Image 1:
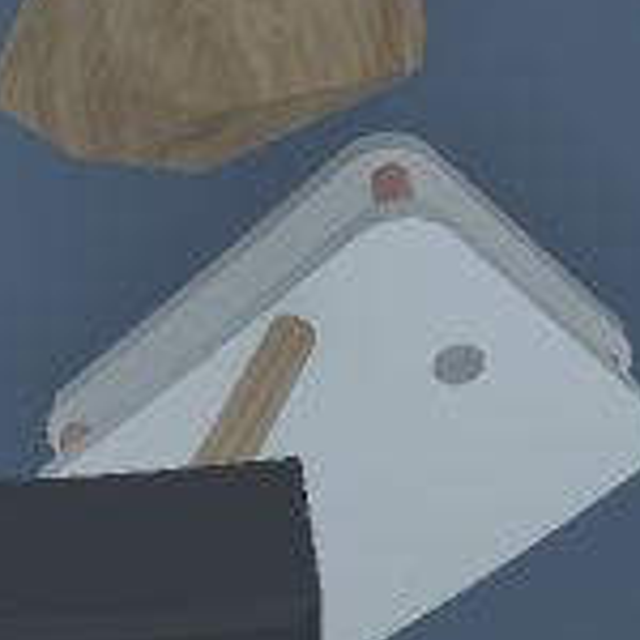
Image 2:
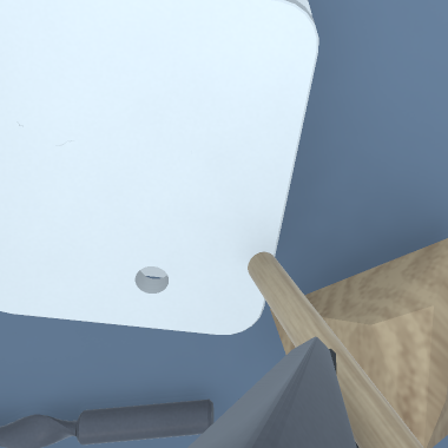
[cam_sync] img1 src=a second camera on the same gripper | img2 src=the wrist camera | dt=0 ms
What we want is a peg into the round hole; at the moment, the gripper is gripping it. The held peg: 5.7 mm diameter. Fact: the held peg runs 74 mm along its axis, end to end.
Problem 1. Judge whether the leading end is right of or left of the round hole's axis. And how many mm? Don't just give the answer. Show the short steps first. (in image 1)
Leading end at [292, 334], round hole at [458, 364]
Gap along the axis ≈ 3.5 mm
Pushed straight in, it lands at [292, 316]
Its miss has a component of 158.6 px left
Scale that way ≈ 8.43 px/mm
Offset = 158.6 / 8.43 = 18.8 mm
Final answer: Left, 18.8 mm
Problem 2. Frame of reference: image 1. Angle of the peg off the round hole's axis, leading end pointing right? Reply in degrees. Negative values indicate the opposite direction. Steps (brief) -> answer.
Leading end at [292, 334]
20 mm back along its center line: [229, 450]
If it were straight, that would be at [297, 450]
The difference has a component of 68.1 px left
At about 9.8 px/mm, that's 68.1 / 9.8 = 6.9 mm
Its rear end leans asin(6.9 / 20) = 20° that way, so its leading end points right
Final answer: 20
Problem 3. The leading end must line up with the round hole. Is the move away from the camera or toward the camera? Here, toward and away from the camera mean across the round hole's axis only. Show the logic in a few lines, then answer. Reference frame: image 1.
Image 1: leading end at [292, 334], round hole at [458, 364]
Image 2: leading end at [262, 266], round hole at [152, 280]
Let g be the gap along the axis, d the offset away from image 1's camera, and s the offset to the right in image 1
s ≈ -18.8 mm
In image 1 it looks -7.8 mm out along the axis: 0.64 g + 0.77 d + 0.07 s = -7.8
In image 2 it looks -6.0 mm out along the axis: 0.61 g - 0.41 d + 0.68 s = -6.0
Solving: g = 3.5 mm, d = -11.3 mm
Final answer: Away
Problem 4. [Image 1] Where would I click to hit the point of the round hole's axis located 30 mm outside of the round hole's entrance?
[495, 542]
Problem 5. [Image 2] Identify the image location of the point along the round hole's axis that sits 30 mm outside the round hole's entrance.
[121, 404]
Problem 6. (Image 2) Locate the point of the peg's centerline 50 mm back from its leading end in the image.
[372, 422]
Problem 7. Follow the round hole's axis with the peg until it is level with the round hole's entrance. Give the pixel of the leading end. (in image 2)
[262, 255]
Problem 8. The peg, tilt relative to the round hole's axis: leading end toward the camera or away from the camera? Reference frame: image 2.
Away
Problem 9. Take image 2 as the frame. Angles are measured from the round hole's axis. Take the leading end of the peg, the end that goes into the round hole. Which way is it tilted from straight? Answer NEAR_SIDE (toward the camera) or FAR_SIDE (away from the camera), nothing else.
FAR_SIDE
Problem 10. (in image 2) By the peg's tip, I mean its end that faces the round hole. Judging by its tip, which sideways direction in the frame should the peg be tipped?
Right
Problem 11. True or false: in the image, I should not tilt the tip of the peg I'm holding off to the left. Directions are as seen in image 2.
True
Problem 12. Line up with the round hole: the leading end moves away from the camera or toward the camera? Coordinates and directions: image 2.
Away
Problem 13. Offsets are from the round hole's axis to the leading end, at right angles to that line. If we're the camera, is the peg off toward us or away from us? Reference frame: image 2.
toward us
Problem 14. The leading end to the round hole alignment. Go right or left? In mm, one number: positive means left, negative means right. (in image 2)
20.5
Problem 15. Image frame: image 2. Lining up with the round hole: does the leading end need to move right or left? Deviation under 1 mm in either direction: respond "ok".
Left
